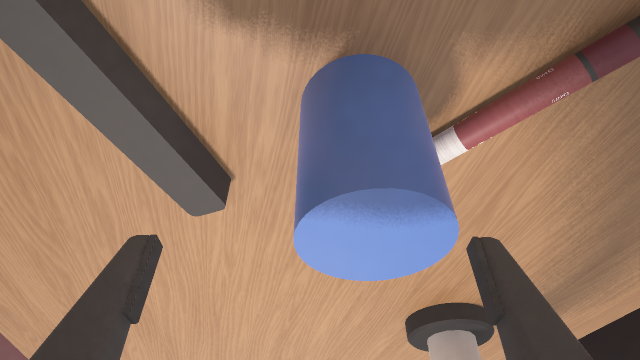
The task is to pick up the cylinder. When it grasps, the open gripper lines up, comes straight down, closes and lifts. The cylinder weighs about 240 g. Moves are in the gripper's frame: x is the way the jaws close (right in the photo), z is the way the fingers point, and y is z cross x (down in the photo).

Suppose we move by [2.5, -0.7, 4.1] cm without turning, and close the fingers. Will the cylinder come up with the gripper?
No.

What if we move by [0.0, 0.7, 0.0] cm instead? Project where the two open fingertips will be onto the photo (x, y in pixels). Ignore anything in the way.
[166, 251] and [462, 253]

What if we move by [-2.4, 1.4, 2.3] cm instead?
[123, 208] and [376, 210]

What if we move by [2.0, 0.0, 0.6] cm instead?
[231, 223] and [526, 225]
